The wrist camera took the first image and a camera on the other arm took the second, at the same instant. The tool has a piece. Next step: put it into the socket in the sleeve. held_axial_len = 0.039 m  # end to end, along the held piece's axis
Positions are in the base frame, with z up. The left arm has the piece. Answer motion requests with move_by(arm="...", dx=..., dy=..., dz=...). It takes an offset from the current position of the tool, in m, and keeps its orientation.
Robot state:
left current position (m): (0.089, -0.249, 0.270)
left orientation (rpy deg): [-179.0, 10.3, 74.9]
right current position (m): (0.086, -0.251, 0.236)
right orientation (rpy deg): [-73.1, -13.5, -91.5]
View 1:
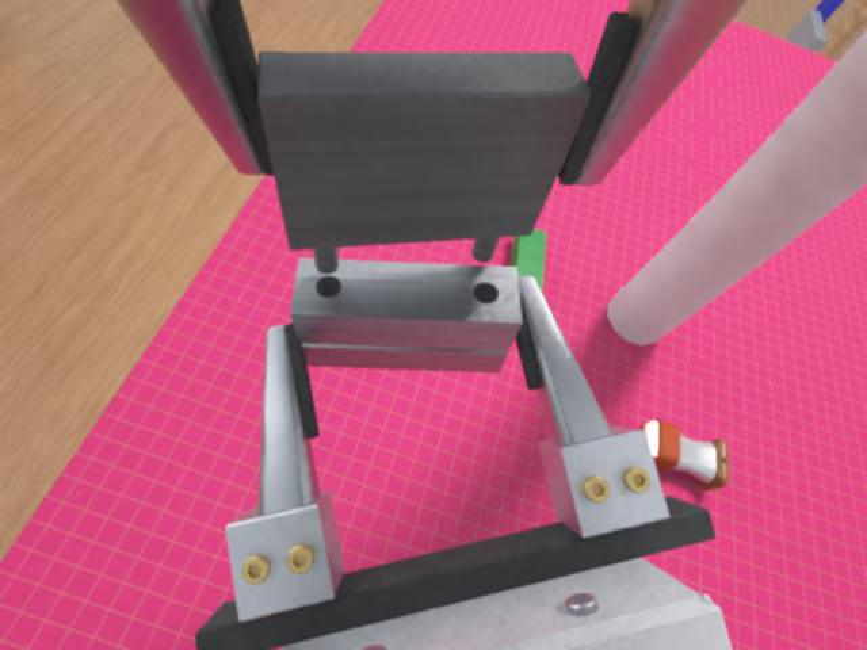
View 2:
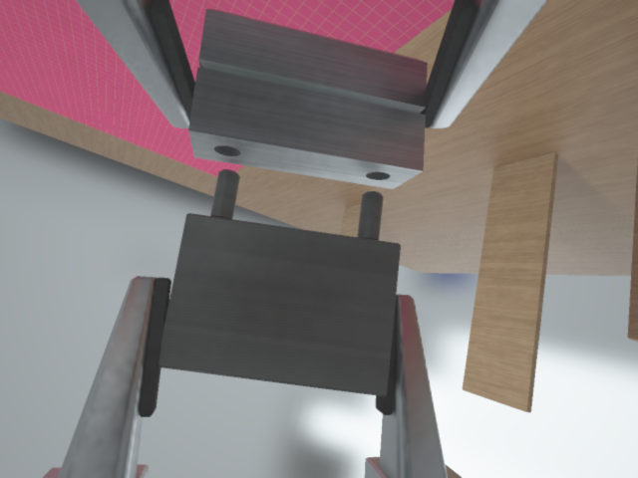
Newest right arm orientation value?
[-73.1, -13.5, -91.5]

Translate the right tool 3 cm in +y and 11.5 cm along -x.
move_by(arm="right", dx=-0.115, dy=0.030, dz=0.000)
